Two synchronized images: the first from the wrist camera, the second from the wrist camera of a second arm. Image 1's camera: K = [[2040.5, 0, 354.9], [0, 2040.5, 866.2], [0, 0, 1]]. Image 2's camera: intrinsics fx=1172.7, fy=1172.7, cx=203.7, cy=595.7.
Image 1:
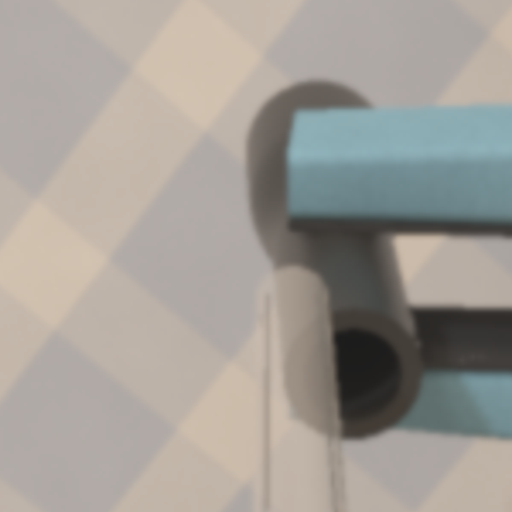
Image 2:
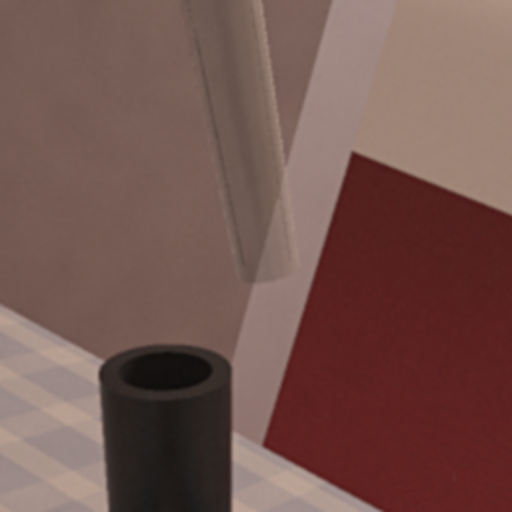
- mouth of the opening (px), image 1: [353, 375]
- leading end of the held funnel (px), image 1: [292, 297]
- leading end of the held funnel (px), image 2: [268, 271]
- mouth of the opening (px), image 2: [165, 370]
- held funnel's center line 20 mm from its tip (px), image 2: [231, 67]
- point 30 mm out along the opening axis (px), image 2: [153, 55]
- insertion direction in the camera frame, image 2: [0.01, 0.82, 0.57]
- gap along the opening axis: 8 mm
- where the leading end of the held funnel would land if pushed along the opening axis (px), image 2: [267, 343]
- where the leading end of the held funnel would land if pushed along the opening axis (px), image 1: [288, 266]
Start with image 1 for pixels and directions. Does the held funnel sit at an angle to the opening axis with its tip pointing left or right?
right
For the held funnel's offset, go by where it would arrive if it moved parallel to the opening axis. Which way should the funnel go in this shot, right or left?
It should go right.
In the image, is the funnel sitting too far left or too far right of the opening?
Left
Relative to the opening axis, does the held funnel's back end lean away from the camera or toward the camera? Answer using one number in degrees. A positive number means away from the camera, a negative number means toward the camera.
11
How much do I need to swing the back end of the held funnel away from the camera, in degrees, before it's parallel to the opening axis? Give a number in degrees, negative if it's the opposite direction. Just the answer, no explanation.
-11
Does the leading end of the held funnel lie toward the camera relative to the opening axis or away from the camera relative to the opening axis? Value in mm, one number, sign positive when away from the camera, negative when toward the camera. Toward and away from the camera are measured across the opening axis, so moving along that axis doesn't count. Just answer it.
-12
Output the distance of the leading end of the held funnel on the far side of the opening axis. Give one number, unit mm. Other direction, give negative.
-12
